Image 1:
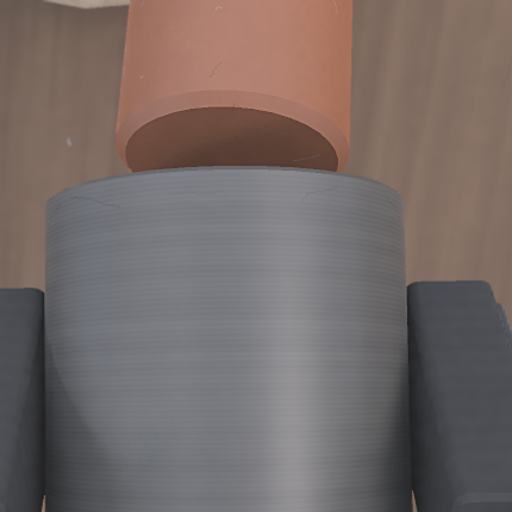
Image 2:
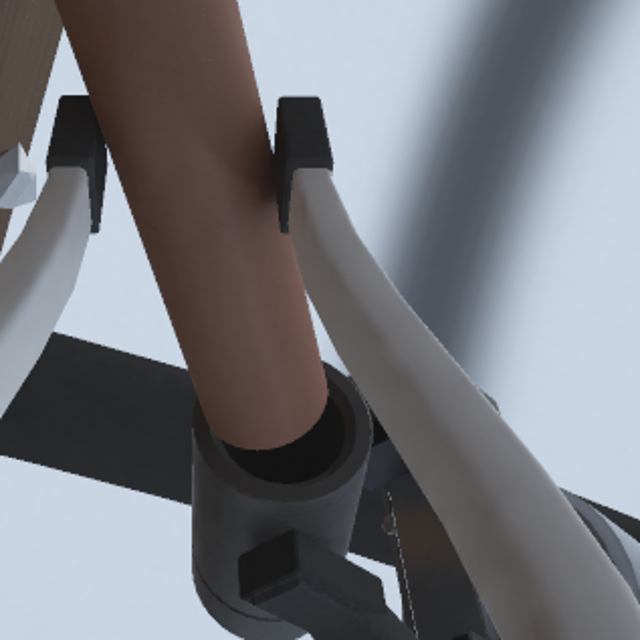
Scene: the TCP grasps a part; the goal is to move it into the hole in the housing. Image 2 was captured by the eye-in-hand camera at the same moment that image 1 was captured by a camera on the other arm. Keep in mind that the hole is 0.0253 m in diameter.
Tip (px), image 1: (231, 162)
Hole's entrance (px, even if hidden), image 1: (223, 206)
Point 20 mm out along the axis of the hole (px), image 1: (220, 14)
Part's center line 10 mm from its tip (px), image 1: (236, 80)
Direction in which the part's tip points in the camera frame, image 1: [-0.07, 0.95, -0.32]
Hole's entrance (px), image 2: (282, 419)
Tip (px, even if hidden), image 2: (266, 399)
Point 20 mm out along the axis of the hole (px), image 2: (290, 354)
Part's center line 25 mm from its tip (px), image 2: (239, 308)
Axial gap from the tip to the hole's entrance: 5.3 mm
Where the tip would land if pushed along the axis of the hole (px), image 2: (264, 416)
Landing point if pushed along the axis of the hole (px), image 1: (231, 212)
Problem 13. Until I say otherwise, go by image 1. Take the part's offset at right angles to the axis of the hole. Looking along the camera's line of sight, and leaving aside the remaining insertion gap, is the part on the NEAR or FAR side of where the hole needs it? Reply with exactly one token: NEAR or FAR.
FAR
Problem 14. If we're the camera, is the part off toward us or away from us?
away from us
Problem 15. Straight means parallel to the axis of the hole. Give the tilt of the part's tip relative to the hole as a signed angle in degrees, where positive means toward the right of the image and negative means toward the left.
-4°
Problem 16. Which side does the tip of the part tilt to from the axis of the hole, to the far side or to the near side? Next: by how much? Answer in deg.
14° to the near side
